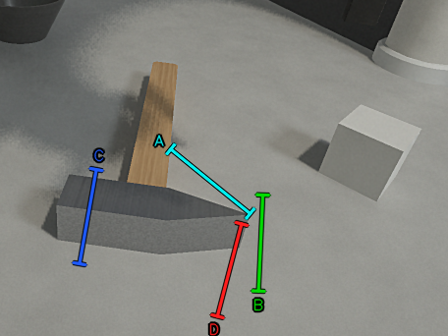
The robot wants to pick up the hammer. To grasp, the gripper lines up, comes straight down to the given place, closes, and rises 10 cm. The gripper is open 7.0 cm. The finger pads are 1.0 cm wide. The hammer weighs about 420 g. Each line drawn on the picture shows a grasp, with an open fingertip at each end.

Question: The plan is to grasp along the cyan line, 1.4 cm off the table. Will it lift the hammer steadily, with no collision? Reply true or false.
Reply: false
